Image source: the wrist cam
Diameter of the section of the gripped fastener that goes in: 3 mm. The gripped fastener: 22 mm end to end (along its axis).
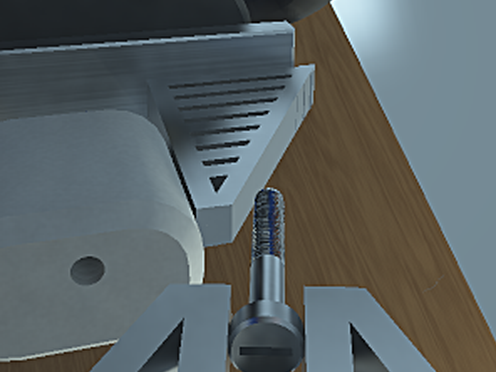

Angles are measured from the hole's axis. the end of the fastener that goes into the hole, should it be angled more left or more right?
left
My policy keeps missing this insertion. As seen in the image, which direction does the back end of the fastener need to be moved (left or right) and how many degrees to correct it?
Right, 17 degrees
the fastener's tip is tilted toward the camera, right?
no
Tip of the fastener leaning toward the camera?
No
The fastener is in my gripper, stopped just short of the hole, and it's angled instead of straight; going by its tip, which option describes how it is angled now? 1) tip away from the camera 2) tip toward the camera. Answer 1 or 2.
1
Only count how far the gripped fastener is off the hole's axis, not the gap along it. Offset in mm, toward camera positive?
8 mm
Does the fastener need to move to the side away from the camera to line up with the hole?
Yes
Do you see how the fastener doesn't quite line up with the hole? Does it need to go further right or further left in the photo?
It needs to go further left.
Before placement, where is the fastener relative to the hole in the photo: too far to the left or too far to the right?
It's too far to the right.
